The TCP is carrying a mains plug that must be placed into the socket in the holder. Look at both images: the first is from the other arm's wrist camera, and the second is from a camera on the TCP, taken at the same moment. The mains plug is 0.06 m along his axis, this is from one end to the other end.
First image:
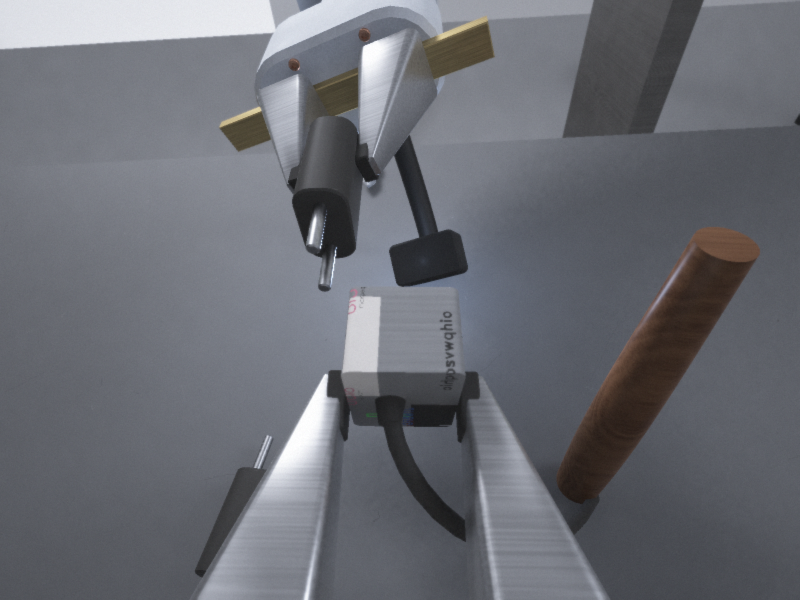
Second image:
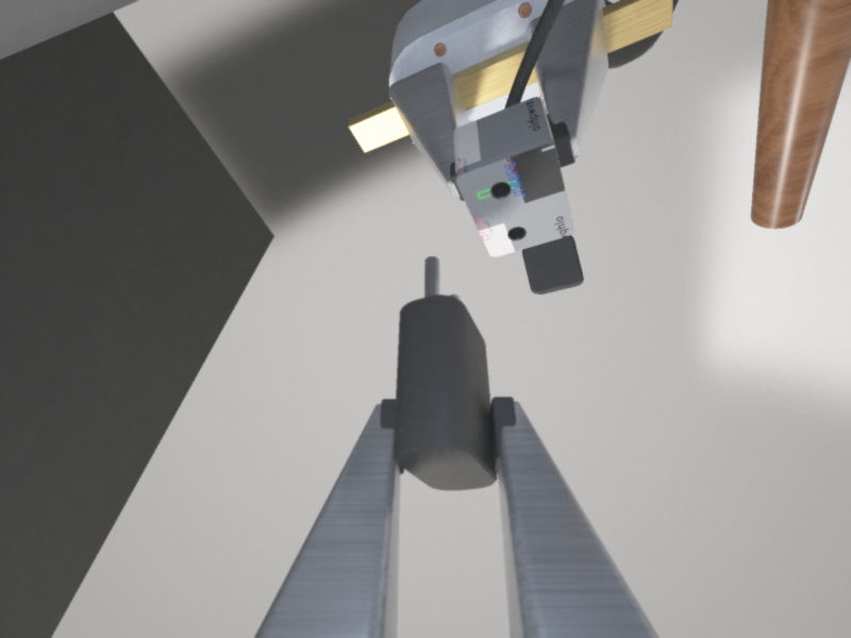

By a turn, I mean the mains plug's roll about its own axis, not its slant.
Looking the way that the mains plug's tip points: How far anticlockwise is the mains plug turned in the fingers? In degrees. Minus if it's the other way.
19
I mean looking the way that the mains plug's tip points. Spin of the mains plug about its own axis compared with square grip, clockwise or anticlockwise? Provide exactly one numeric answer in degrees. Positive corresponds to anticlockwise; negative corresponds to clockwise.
19
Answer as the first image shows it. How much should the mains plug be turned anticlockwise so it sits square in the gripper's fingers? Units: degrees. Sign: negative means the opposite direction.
19
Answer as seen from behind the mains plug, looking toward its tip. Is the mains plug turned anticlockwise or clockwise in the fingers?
anticlockwise
